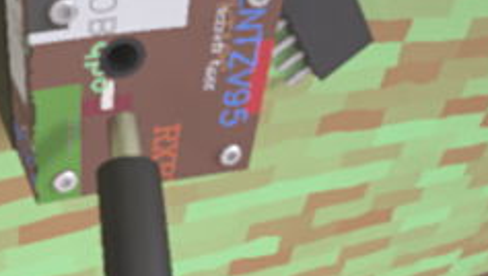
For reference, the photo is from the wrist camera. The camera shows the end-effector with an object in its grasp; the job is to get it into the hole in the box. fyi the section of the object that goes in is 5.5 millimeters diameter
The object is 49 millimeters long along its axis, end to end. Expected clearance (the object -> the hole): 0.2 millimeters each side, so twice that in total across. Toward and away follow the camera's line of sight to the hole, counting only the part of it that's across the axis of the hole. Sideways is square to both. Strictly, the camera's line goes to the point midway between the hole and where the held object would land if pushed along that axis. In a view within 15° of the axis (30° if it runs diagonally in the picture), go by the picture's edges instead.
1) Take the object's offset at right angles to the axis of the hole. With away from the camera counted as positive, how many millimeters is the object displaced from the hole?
6.3 mm

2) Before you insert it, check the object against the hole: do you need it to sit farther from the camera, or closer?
Closer
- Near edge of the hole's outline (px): (115, 45)
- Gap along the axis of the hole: 6.5 mm
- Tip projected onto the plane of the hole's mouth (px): (110, 97)

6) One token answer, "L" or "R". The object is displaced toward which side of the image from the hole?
L
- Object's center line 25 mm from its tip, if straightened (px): (176, 213)

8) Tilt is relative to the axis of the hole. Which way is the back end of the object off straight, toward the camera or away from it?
Away from the camera, by 12°.

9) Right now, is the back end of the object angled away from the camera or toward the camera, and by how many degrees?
Away from the camera, 12 degrees
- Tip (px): (122, 117)
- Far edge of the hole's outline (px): (129, 69)
